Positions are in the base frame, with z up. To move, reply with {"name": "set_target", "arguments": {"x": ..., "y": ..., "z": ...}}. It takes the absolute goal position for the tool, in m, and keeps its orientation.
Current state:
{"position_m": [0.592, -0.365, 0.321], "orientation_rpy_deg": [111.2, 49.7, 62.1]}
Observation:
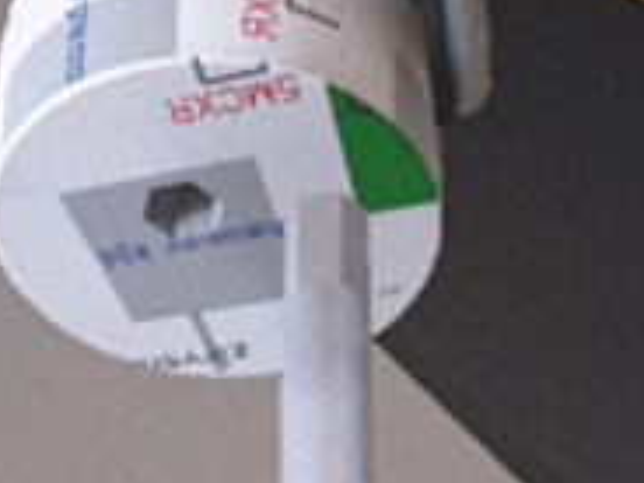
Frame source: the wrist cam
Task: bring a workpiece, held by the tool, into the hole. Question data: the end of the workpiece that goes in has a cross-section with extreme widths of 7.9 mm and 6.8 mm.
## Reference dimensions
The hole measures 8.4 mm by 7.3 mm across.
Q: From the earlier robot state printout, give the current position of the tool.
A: [0.592, -0.365, 0.321]
